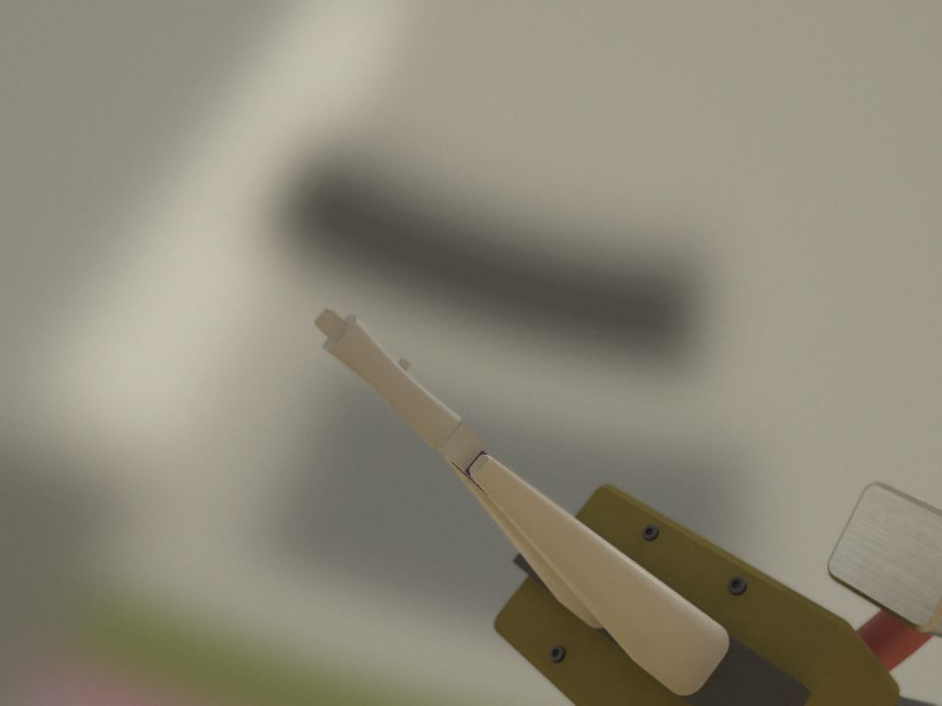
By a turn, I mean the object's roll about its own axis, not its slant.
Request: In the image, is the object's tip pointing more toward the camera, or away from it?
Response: Toward

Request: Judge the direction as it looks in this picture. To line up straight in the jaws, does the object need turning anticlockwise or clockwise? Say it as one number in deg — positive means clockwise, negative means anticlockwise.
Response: 0
